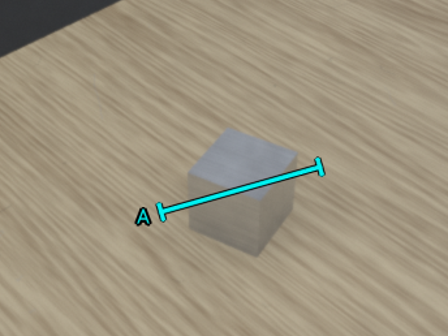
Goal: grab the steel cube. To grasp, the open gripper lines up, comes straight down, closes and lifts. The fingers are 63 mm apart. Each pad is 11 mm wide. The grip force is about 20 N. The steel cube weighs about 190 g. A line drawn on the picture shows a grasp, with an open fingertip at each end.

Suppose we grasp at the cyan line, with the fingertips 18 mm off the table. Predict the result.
It's held firmly, and lifts cleanly.
